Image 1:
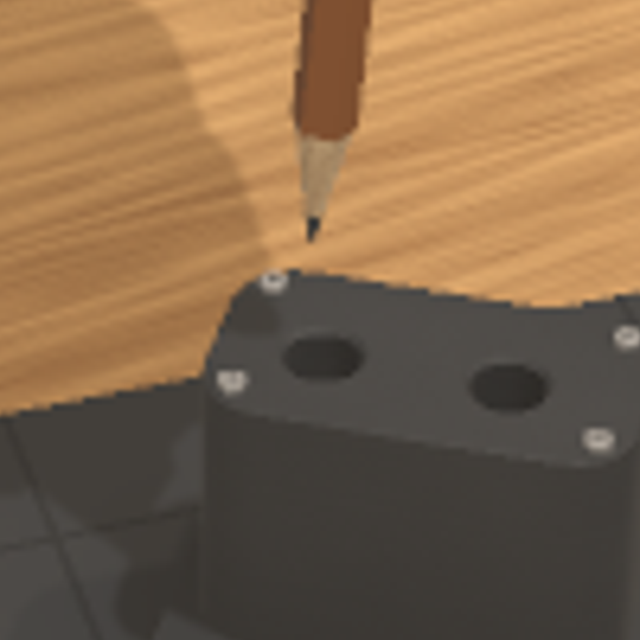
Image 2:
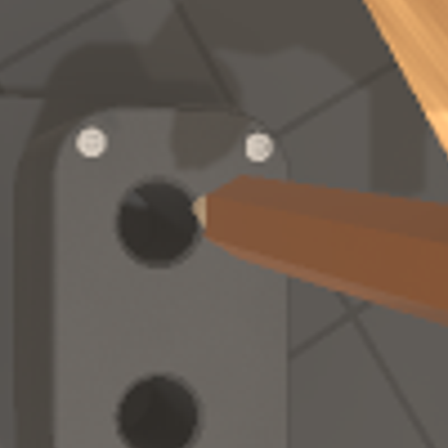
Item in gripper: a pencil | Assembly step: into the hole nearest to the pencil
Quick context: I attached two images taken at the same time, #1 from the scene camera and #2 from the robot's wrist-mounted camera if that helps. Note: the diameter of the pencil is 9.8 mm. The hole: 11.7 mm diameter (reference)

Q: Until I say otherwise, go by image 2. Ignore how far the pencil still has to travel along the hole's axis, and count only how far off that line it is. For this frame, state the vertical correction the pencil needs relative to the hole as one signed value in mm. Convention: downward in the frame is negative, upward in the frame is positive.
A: -2 mm

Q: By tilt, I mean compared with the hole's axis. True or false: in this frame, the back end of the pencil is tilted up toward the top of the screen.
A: False

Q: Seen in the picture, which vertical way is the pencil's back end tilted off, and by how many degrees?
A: Down, 4°

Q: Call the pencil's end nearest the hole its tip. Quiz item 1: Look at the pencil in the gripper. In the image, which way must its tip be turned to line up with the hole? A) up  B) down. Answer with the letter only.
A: B
